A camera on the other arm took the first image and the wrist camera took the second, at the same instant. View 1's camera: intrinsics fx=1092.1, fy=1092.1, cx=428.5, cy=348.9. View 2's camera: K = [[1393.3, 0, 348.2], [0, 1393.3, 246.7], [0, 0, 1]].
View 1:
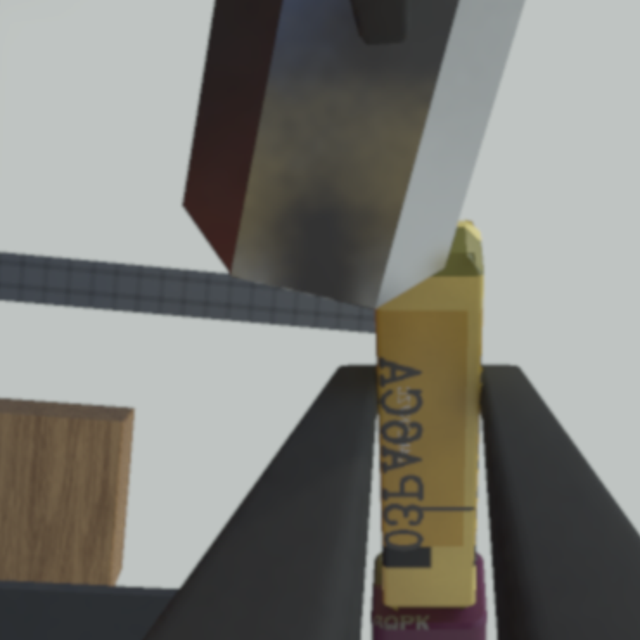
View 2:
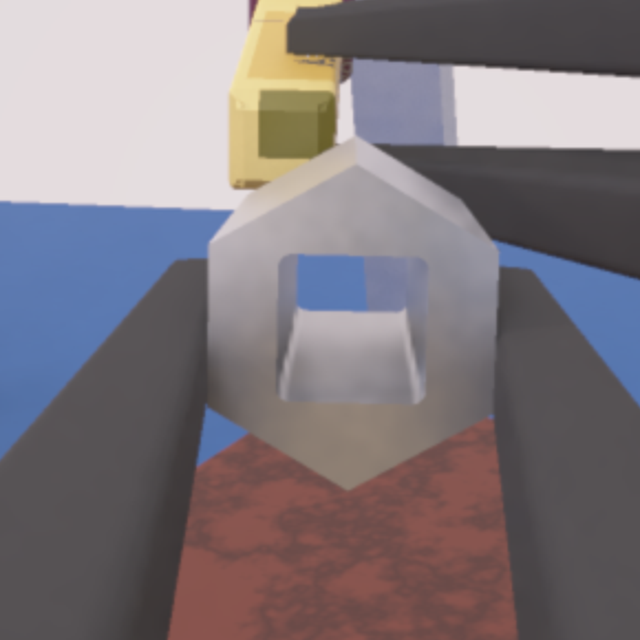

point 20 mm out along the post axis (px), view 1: [428, 67]
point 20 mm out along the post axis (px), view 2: [269, 206]
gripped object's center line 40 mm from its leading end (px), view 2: [352, 320]
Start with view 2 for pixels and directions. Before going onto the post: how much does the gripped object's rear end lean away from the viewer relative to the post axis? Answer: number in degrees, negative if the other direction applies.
-15
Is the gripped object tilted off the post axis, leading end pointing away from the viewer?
yes
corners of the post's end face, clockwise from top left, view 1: [385, 217], [472, 217], [475, 256], [382, 256]
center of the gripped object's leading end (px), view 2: [352, 257]
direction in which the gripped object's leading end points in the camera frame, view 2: [0.00, -0.13, 0.99]
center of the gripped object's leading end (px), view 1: [314, 239]
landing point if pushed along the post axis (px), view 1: [316, 270]
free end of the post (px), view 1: [428, 236]
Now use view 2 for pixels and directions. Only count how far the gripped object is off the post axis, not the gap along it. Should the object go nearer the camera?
Yes
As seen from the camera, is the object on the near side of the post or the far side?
far
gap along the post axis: 4 mm
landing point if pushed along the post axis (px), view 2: [352, 245]
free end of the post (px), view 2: [280, 146]
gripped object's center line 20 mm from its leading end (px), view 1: [355, 63]
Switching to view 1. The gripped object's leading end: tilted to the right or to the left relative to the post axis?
left
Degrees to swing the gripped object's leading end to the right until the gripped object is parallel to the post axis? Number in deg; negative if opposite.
15
